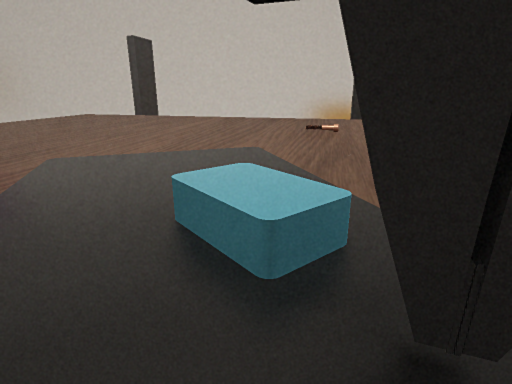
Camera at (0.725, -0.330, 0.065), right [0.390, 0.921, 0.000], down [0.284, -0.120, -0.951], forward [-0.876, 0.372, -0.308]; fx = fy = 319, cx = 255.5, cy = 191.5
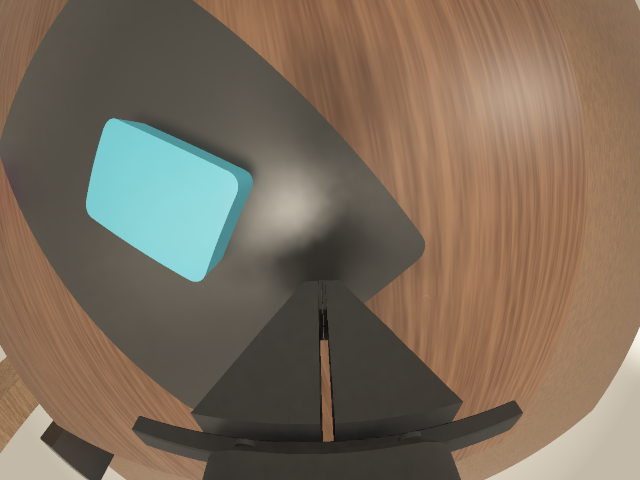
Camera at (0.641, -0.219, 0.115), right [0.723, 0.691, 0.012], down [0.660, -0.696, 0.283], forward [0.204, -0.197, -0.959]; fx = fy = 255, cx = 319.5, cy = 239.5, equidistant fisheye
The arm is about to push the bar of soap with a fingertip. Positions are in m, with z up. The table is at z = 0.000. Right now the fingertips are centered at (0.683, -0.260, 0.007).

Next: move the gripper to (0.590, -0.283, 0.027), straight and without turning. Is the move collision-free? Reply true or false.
false
